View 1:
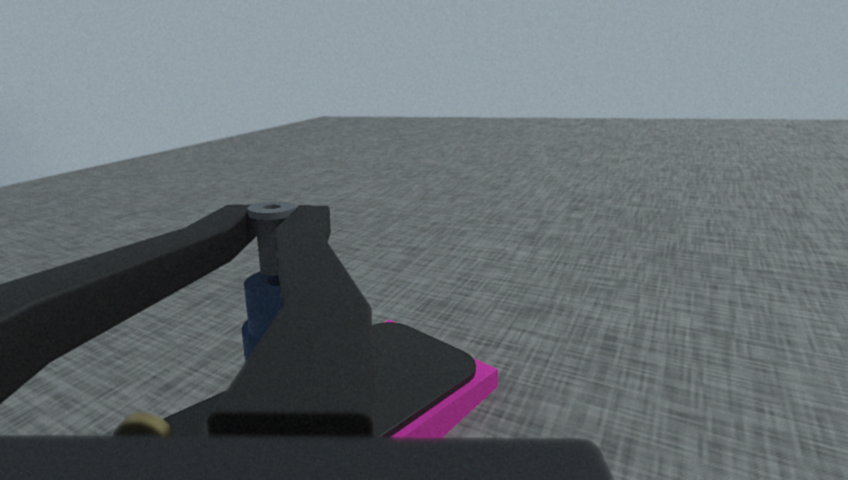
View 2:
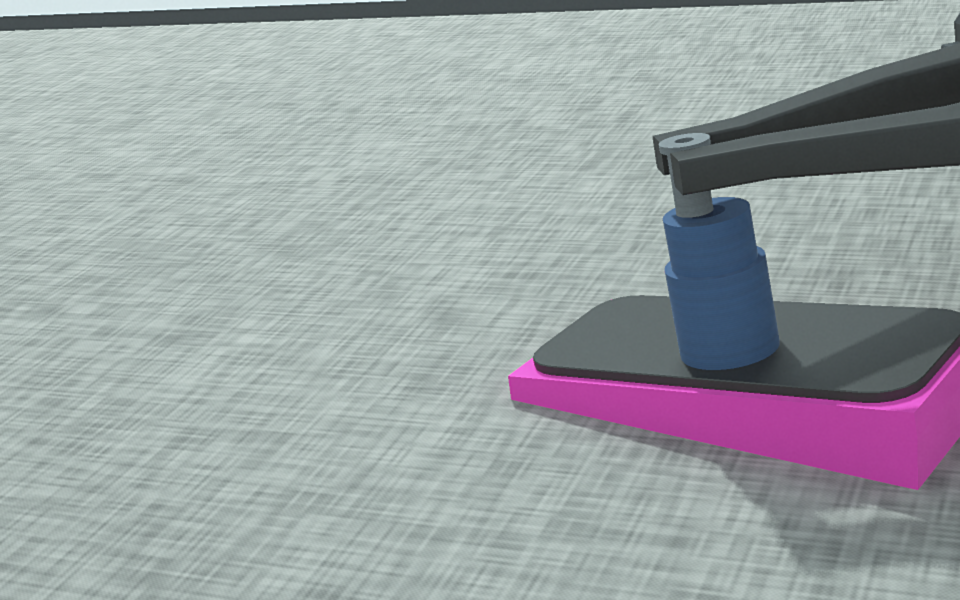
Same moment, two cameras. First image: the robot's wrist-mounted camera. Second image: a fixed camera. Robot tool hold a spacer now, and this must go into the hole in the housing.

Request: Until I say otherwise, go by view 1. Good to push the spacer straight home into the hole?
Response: No. Shift the spacer 2.1 mm right and 4.4 mm toward the camera. Then guide it straight in.
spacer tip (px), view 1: (277, 269)
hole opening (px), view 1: (285, 279)
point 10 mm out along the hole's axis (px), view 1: (282, 247)
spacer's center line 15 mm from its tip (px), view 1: (273, 222)
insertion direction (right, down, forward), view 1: [-0.01, 0.96, 0.30]
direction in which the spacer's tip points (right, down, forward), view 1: [-0.02, 0.95, 0.32]
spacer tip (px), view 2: (694, 211)
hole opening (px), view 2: (705, 211)
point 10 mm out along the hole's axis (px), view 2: (699, 176)
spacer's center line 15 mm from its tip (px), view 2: (686, 157)
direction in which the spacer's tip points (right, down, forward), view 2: [0.19, 0.93, 0.32]
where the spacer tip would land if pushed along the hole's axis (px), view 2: (695, 218)
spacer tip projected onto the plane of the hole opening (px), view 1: (277, 275)
